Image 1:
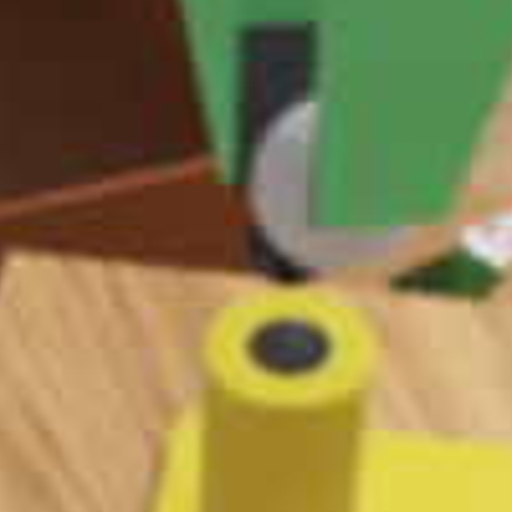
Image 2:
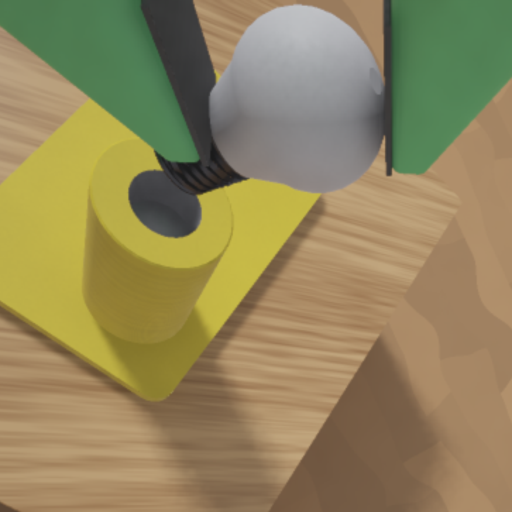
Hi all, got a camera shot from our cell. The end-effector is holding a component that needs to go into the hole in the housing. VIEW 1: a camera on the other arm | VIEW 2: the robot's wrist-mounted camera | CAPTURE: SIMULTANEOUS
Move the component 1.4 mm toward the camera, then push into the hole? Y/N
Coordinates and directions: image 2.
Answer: No. That move goes the wrong way. Swing the component's upper end 31° left and 9° toward the camera, pivoting on its leading end. Move the component 1.4 mm away from the camera. Then push it straight in.
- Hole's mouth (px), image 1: [289, 346]
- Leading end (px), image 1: [286, 248]
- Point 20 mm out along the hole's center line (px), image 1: [297, 239]
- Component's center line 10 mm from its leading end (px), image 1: [306, 224]
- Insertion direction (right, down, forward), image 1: [0.08, 0.60, 0.79]
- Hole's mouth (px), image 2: [166, 204]
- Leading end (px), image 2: [180, 156]
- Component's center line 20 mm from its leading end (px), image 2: [279, 118]
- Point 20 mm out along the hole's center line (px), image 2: [184, 144]
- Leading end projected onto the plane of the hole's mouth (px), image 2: [164, 210]
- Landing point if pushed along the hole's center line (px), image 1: [279, 347]
